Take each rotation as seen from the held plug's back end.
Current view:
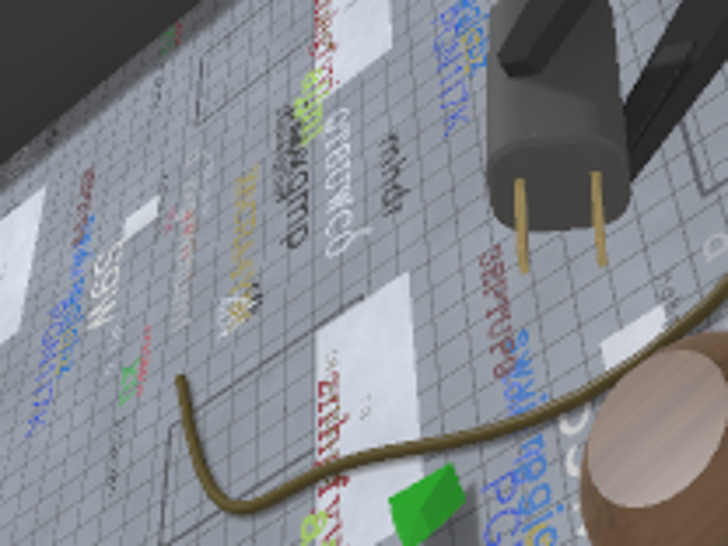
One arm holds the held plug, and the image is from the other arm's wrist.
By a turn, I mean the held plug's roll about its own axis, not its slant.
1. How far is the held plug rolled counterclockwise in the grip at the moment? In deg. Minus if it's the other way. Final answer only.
26
